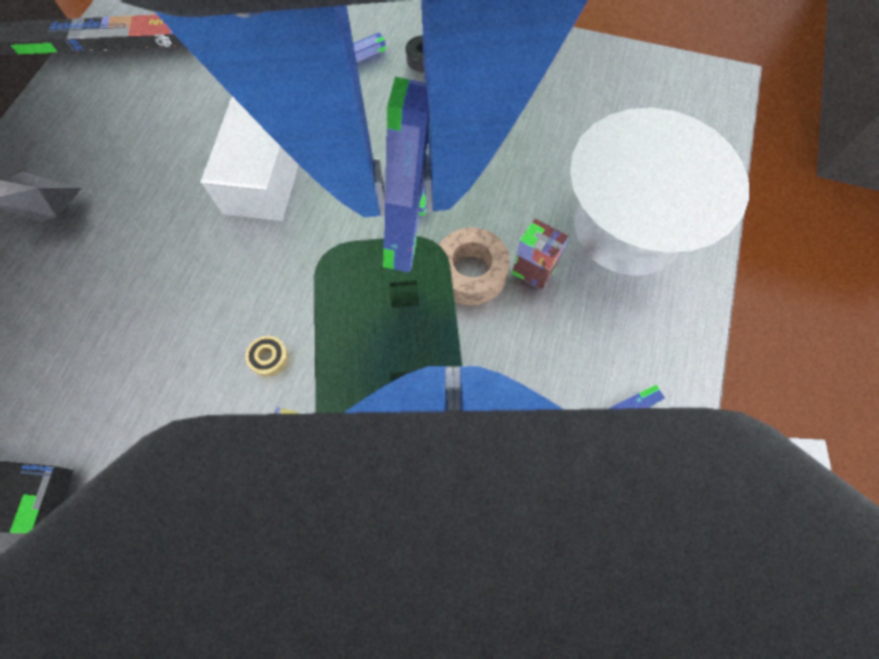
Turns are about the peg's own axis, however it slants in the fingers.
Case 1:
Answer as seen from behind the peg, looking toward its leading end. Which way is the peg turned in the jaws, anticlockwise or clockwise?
Clockwise

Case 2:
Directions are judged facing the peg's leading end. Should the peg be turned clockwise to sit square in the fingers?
Yes
